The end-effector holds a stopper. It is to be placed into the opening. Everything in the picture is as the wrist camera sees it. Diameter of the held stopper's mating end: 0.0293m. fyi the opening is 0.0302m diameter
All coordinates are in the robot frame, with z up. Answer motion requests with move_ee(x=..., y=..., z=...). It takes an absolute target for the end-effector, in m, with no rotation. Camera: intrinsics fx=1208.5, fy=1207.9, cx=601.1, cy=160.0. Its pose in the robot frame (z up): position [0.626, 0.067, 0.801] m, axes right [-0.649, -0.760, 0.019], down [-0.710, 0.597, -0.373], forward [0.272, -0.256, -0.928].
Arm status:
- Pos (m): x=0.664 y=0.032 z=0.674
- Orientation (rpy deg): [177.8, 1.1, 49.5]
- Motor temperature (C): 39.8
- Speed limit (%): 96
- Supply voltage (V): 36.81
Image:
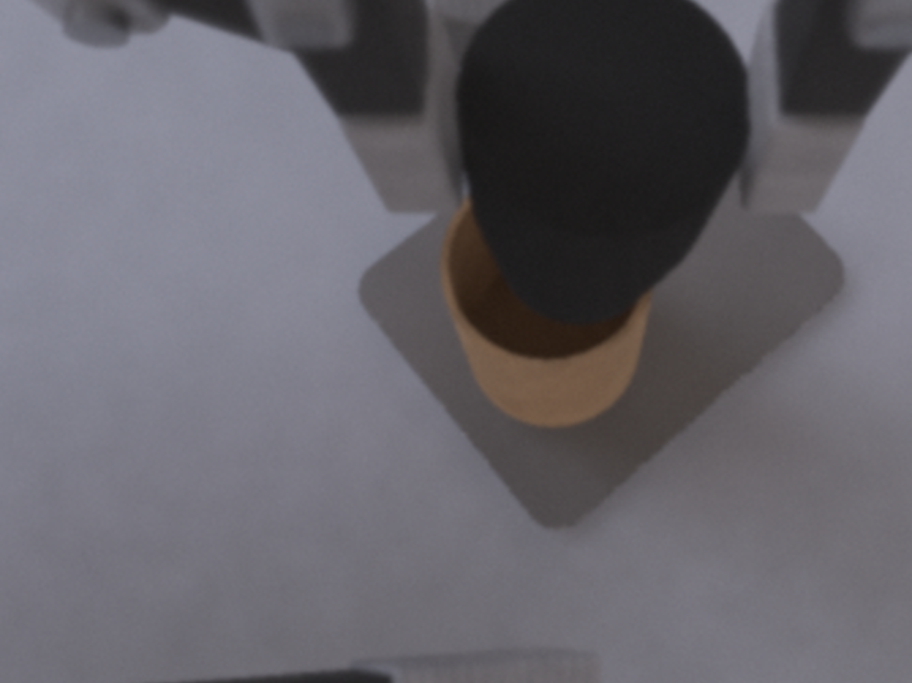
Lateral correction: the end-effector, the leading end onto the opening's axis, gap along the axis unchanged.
move_ee(x=0.669, y=0.034, z=0.674)
